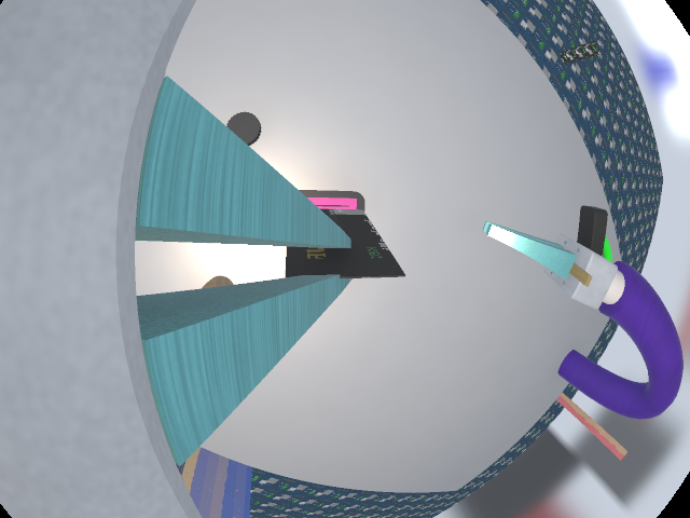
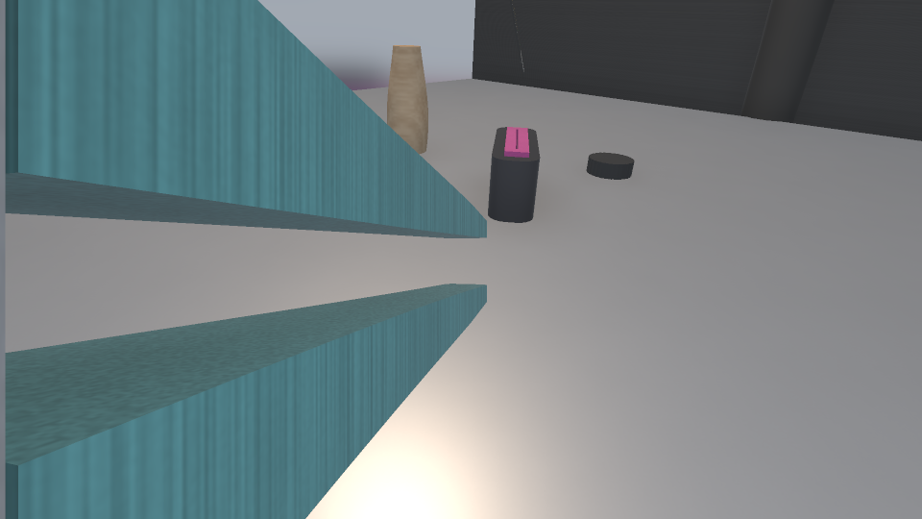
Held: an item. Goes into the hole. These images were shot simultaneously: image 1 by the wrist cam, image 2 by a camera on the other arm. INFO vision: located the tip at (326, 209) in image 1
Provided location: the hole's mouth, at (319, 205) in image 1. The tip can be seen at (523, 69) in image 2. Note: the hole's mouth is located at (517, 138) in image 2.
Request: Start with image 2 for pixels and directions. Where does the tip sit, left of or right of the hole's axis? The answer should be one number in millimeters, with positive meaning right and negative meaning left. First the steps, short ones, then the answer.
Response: Tip at (523, 69), hole at (517, 138)
Gap along the axis ≈ 40.9 mm
Pushed straight in, it lands at (517, 138)
Its miss has a component of 0.1 px left
Scale that way ≈ 1.59 px/mm
Offset = 0.1 / 1.59 = 0.1 mm
=> -0.1

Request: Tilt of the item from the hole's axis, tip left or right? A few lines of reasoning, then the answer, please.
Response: Tip at (523, 69)
30 mm back along its center line: (513, 14)
If it were straight, that would be at (528, 12)
The difference has a component of 14.3 px left
At about 1.78 px/mm, that's 14.3 / 1.78 = 8.0 mm
Its rear end leans asin(8.0 / 30) = 15° that way, so its tip points right
=> Right

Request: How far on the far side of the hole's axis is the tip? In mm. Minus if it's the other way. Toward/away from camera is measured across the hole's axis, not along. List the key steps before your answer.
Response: Tip at (523, 69), hole at (517, 138)
Gap along the axis ≈ 40.9 mm
Pushed straight in, it lands at (517, 138)
Its miss has a component of 0.6 px towards the camera
Scale that way ≈ 0.36 px/mm
Offset = 0.6 / 0.36 = 1.7 mm
=> -1.7
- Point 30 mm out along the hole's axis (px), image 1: (322, 208)
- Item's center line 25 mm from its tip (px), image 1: (330, 222)
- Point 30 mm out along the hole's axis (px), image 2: (521, 88)
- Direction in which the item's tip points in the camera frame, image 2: [0.24, 0.88, 0.41]
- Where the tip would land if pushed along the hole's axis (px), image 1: (320, 205)

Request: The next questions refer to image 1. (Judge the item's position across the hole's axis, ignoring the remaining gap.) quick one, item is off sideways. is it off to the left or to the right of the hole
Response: to the right

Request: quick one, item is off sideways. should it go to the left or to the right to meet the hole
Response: to the left
